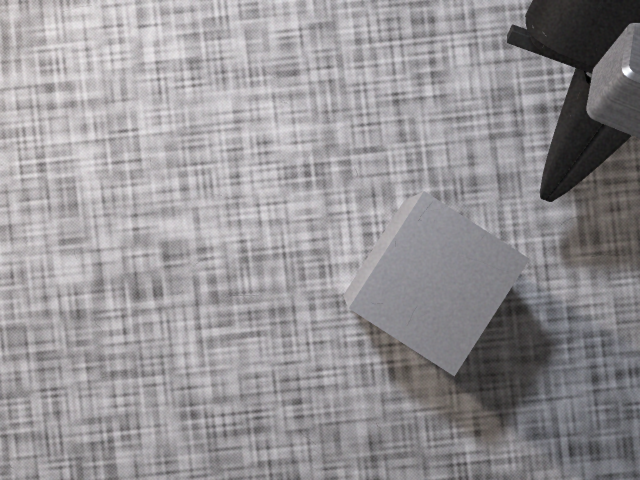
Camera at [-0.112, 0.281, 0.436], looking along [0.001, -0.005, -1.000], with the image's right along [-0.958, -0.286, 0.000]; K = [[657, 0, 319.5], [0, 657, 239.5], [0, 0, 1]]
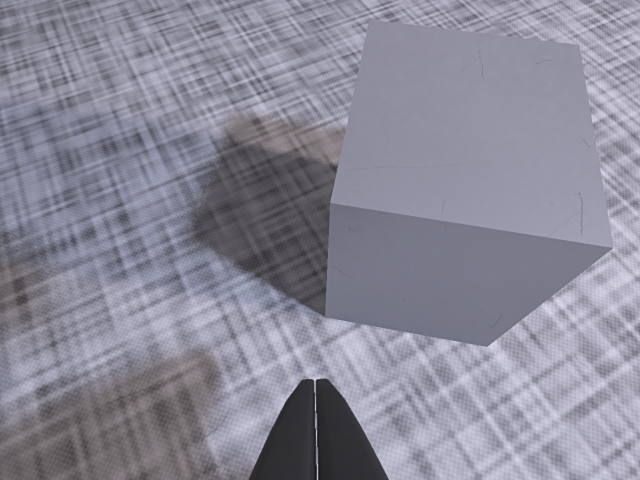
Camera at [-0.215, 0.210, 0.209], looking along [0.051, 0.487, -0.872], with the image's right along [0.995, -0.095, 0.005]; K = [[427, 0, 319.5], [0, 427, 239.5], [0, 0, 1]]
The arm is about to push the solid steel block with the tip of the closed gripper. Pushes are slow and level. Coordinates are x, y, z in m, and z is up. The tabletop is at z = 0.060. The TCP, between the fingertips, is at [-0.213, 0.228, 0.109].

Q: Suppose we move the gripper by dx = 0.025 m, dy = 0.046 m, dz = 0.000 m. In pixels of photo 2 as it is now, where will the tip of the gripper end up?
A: [389, 207]

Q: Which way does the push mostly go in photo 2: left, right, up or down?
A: up

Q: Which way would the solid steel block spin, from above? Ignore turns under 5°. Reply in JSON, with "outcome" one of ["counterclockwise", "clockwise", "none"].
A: {"outcome": "clockwise"}

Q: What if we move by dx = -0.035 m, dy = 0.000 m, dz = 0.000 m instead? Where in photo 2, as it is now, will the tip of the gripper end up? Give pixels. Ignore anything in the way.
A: [159, 402]
